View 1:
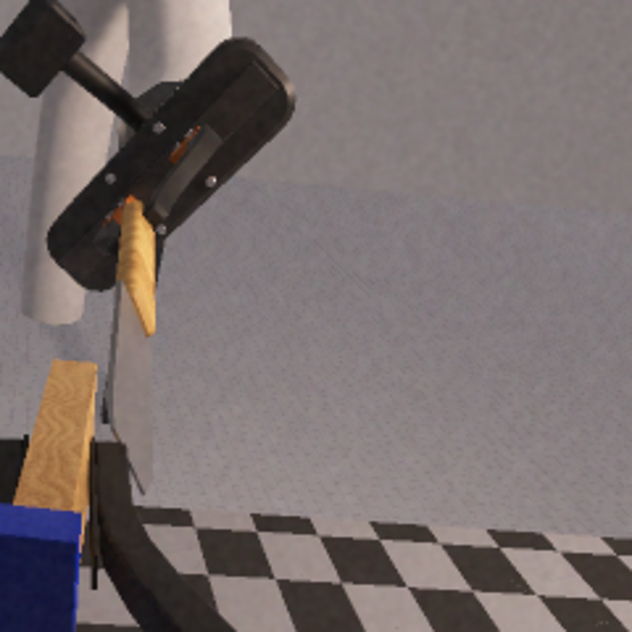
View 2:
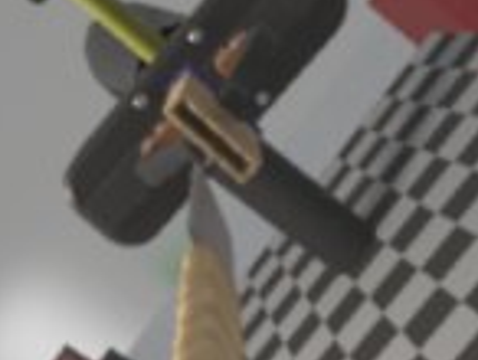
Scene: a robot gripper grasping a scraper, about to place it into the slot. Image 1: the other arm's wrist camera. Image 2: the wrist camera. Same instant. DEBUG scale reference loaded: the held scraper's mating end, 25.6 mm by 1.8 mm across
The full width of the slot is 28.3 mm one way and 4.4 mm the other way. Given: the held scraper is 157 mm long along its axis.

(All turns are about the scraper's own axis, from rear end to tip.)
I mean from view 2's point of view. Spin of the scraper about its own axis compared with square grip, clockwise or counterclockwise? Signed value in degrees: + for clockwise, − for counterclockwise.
-25.1
